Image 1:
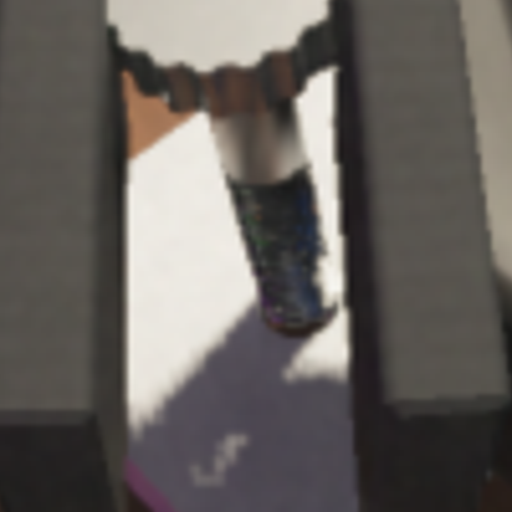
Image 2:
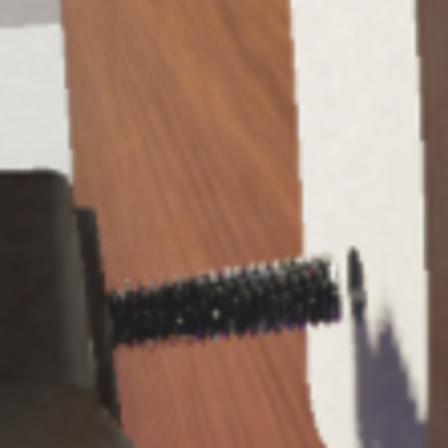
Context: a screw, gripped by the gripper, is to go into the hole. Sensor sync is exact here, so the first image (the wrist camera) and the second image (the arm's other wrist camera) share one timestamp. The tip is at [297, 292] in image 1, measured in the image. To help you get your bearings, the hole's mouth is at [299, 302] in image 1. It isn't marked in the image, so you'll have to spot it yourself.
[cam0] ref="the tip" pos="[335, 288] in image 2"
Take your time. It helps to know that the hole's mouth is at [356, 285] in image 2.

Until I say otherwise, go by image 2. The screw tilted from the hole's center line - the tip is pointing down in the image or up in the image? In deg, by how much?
2 deg up

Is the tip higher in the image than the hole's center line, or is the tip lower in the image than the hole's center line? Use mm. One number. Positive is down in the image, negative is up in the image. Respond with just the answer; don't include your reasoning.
0.0

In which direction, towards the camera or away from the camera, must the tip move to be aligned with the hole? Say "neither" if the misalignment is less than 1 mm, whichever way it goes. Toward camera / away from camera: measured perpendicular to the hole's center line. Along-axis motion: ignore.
neither

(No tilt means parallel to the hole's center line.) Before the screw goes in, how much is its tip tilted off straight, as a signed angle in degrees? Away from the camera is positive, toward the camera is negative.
-3°

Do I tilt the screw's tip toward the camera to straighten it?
No.

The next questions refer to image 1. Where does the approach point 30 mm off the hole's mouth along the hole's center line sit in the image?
[275, 25]

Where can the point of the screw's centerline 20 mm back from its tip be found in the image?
[255, 122]

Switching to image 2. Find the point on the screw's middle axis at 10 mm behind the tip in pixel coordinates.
[181, 310]

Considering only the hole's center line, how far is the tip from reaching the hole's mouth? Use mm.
1.4 mm

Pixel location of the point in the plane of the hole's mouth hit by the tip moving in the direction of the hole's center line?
[356, 285]

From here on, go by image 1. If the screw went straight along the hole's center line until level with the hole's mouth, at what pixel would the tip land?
[298, 302]
